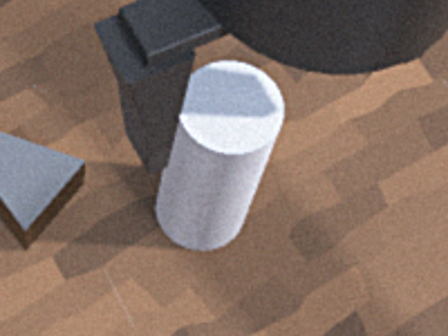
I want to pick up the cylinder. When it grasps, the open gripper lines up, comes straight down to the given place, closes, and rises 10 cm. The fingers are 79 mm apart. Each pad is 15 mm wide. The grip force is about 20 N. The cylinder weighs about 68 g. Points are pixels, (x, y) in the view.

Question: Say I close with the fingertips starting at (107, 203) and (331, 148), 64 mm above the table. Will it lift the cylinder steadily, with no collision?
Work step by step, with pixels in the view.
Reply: Way in: clear.
The fingers overlap it by 17 mm from their tips.
They meet a corner or a slope.
That's too steep for friction to hold.
Answer: No.
